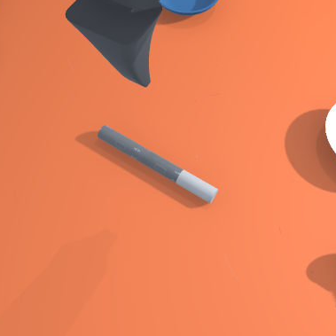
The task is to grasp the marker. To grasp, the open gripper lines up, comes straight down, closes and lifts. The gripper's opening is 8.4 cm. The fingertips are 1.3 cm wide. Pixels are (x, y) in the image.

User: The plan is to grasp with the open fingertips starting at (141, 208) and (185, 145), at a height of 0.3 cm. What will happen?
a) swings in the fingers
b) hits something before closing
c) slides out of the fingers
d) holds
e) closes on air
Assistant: d
